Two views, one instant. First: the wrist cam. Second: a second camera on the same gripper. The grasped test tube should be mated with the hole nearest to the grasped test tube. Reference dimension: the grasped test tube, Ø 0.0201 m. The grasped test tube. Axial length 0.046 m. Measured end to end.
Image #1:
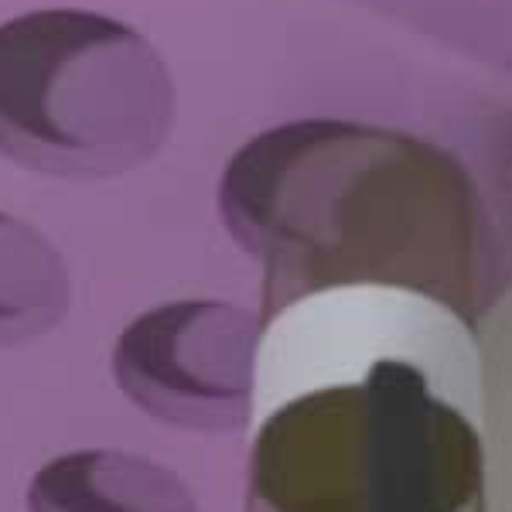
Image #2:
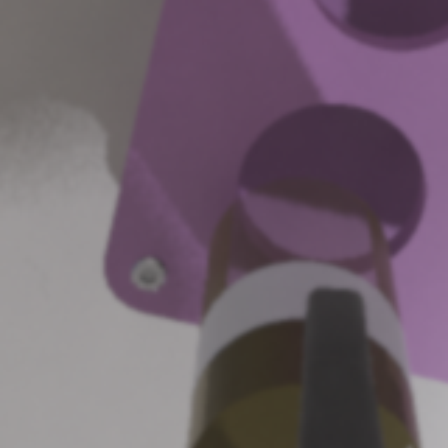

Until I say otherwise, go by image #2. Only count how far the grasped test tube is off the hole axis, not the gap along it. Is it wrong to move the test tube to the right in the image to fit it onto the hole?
No

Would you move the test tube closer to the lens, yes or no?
Yes

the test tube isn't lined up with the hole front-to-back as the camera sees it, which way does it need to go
forward, toward the camera
